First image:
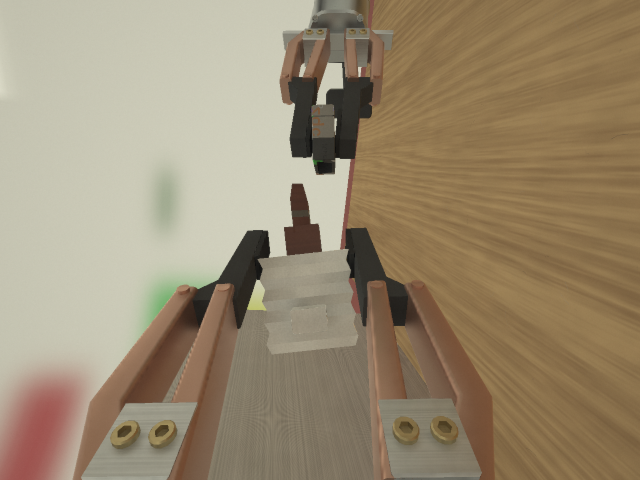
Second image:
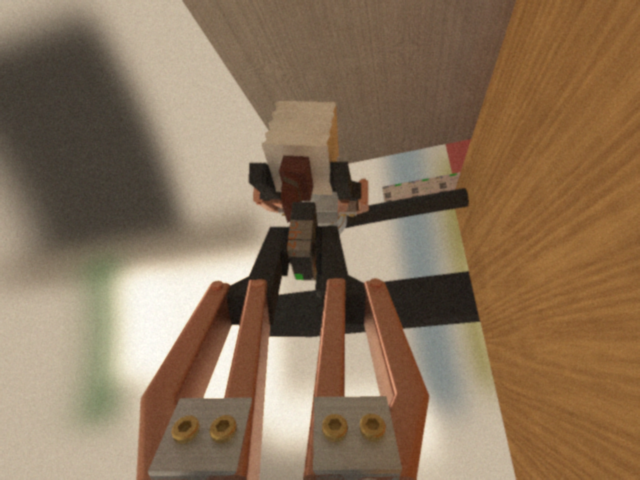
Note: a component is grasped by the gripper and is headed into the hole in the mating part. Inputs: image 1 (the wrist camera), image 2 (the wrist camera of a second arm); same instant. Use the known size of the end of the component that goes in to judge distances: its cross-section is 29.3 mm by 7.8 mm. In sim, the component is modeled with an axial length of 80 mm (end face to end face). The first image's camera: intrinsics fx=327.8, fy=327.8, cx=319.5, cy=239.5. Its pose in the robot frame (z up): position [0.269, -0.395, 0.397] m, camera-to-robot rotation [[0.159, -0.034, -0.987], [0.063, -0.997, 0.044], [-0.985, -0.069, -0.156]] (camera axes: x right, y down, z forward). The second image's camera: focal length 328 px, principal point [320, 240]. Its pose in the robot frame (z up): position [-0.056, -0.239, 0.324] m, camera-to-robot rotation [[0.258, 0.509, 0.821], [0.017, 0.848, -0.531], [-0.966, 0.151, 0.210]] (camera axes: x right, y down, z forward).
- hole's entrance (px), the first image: [324, 168]
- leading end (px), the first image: [298, 186]
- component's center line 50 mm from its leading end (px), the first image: [308, 281]
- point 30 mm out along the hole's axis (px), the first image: [326, 220]
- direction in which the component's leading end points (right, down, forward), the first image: [-0.11, -0.99, 0.03]
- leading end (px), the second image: [288, 214]
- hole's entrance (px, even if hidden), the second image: [307, 219]
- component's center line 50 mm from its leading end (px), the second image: [303, 155]
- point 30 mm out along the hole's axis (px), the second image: [311, 178]
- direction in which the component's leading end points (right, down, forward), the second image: [-0.15, 0.85, -0.50]
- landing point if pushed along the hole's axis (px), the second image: [286, 232]
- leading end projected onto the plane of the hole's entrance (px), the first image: [298, 162]
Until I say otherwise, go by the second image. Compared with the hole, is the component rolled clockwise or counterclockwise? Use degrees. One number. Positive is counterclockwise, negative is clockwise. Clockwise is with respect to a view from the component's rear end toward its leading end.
-2
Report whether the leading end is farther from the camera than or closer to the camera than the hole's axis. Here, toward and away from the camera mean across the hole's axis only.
farther
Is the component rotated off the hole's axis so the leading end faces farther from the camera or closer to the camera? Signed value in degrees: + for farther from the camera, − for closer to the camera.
+1
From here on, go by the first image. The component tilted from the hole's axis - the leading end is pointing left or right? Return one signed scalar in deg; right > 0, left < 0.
-5
